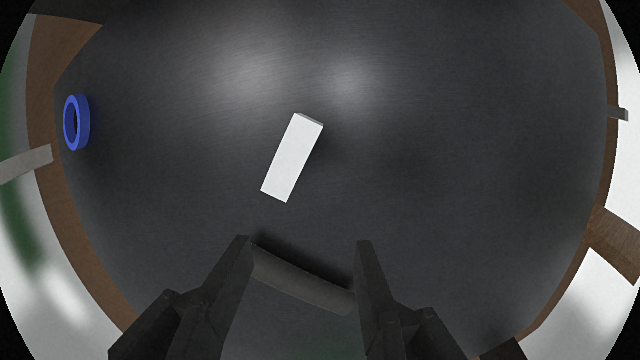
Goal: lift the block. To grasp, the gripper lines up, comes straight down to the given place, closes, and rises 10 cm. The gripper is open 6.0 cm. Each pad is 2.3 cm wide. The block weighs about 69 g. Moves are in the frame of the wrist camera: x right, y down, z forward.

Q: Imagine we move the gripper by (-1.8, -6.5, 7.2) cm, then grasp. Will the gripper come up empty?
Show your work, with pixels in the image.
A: Open fingertips: (257, 155) and (322, 156)
Their height above the table: 2.6 cm
Way in: clear.
The fingers overlap it by 1.5 cm from their tips.
Width at the pads: 3.6 cm
Once gripped, the pads press on it head-on.
Weight: about 69 g
Center of mass: (292, 155), 0.1 cm horizontally from the middle of where it's gripped
The pads can hold that.
Answer: No

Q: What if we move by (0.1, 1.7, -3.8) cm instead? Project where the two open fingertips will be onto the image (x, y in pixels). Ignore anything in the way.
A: (233, 311) and (367, 320)

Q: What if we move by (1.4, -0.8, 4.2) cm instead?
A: (286, 224) and (364, 226)
